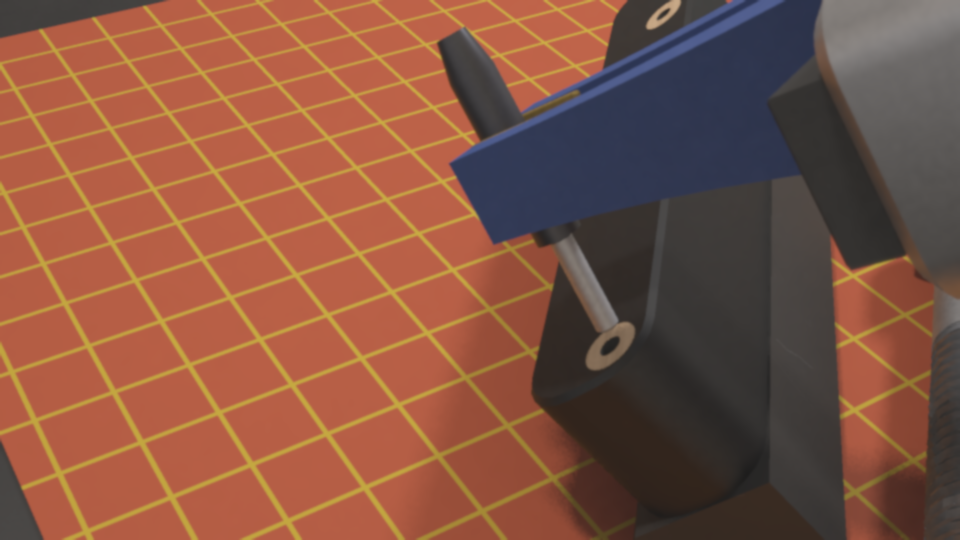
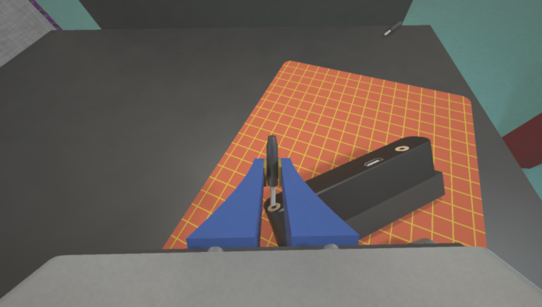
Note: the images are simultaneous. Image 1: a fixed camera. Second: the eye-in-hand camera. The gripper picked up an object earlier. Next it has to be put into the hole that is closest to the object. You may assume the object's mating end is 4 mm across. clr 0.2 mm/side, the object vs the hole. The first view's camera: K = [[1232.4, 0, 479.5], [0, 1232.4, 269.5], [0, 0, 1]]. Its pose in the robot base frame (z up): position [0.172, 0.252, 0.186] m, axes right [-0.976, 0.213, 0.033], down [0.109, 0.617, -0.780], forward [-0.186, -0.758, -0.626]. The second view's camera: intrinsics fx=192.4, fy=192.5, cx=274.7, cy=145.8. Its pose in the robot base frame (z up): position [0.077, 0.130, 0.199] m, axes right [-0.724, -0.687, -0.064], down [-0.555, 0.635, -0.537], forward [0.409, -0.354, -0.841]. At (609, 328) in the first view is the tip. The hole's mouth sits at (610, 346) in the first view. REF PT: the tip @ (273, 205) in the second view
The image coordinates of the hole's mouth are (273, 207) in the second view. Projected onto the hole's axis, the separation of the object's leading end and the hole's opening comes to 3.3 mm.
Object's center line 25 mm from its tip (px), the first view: (538, 198)
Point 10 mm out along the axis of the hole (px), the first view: (572, 307)
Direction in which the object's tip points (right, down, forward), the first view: [0.48, 0.86, 0.19]
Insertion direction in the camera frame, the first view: [0.66, 0.66, 0.36]
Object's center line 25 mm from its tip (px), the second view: (272, 175)
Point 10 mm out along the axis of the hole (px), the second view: (269, 196)
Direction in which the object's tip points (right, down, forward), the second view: [0.01, 0.95, 0.31]
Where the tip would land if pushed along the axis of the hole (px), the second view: (274, 208)
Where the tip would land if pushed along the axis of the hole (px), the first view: (621, 341)
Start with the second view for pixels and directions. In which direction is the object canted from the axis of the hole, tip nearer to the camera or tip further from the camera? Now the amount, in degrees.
Further, 7.1°
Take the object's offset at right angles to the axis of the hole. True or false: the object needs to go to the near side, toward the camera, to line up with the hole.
False
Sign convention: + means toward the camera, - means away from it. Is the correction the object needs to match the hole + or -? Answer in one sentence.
The correction is -.
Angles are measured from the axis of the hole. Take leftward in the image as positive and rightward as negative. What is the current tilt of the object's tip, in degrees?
17.2°
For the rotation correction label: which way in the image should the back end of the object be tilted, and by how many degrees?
Left, 17.2°
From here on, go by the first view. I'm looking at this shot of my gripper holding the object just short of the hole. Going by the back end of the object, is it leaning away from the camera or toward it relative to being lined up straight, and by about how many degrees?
Away from the camera, 10.5°
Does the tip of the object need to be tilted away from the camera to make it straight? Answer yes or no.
yes
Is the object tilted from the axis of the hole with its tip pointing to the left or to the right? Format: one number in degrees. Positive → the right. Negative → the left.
-15.4
